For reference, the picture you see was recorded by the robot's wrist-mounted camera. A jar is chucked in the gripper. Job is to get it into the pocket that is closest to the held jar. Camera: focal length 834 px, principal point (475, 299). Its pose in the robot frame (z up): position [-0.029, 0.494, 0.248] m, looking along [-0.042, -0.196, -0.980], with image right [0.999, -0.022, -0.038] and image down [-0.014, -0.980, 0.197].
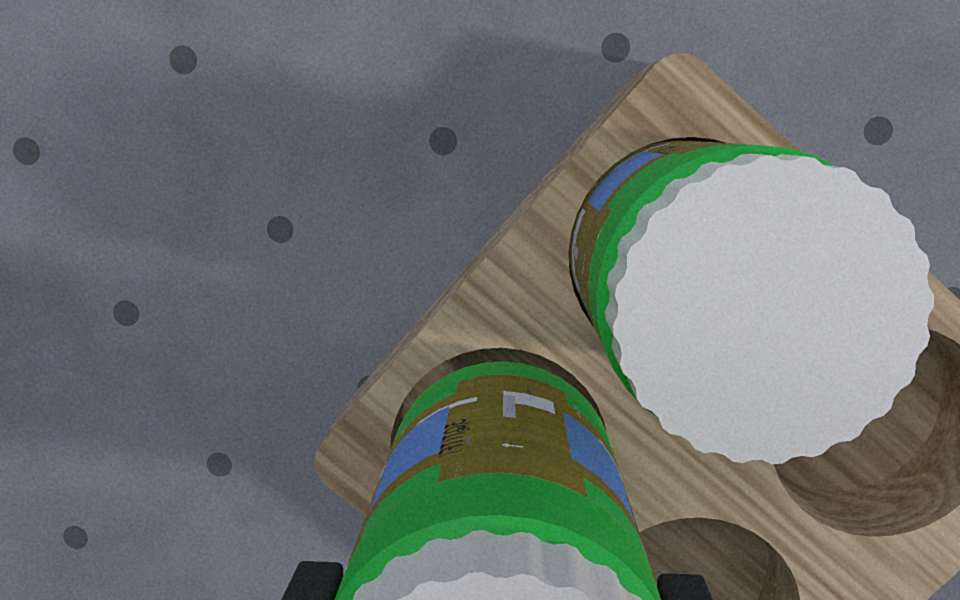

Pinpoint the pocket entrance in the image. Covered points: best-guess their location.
(498, 453)

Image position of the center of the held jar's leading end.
(501, 465)

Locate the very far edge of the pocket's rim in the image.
(496, 554)

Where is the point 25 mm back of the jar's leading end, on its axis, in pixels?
(500, 507)

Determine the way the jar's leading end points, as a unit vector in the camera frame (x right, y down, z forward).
[0.04, -0.20, 0.98]

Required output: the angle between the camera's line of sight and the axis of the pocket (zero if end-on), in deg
22

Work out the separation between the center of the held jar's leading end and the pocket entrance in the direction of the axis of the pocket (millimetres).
8.7

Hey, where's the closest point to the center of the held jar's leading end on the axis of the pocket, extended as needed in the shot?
(498, 466)

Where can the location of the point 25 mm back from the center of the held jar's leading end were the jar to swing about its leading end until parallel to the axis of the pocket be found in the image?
(500, 507)

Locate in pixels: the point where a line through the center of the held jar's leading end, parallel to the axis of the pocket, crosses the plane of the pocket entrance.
(501, 452)

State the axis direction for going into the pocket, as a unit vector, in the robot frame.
[0.00, 0.00, -1.00]

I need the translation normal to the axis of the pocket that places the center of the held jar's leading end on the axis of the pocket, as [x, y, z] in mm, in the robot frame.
[-0.8, -0.3, 0.0]

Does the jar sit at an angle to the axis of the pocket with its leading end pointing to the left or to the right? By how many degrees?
0°

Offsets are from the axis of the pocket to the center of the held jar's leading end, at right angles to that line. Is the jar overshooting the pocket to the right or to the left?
right

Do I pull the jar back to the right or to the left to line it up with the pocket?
left

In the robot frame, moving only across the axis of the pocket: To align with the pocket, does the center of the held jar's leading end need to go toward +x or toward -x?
-x

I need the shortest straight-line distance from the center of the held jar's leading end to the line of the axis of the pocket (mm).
0.9
